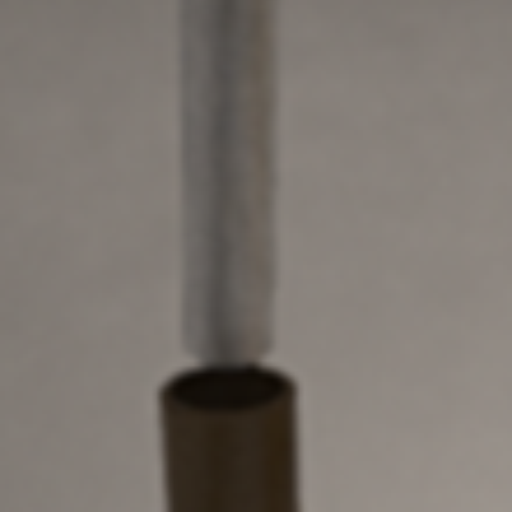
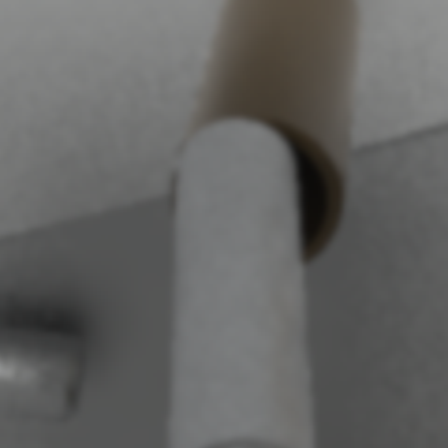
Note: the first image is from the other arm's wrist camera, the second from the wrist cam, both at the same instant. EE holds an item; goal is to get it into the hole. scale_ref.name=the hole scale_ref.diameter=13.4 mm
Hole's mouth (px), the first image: (228, 387)
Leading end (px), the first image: (228, 350)
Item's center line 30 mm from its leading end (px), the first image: (230, 107)
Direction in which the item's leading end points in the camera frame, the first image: [-0.04, 0.88, 0.48]
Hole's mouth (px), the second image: (257, 200)
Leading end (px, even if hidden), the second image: (235, 166)
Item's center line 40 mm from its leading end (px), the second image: (241, 415)
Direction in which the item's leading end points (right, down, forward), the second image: [-0.09, -0.44, 0.89]
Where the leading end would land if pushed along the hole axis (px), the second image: (238, 155)
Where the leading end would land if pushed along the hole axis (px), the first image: (229, 371)

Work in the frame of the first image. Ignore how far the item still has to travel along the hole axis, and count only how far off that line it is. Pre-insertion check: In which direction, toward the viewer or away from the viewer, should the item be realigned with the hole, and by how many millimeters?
Toward the viewer, 4.7 mm

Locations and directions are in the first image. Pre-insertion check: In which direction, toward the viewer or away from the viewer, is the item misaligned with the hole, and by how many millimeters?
Away from the viewer, 4.7 mm

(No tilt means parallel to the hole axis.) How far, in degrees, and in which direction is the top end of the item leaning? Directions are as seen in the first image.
2.5° to the right

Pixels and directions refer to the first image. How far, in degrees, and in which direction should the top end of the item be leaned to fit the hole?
2.5° to the left

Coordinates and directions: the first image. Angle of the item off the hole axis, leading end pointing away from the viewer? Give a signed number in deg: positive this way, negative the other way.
+7.4

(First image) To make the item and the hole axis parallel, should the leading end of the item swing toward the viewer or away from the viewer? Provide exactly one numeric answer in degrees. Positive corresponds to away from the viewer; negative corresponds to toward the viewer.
-7.4

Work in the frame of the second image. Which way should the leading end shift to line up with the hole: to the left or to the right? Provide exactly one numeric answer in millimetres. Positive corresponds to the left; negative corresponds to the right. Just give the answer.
-2.5

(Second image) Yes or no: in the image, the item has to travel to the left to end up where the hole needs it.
No

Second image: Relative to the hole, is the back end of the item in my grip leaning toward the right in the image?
Yes
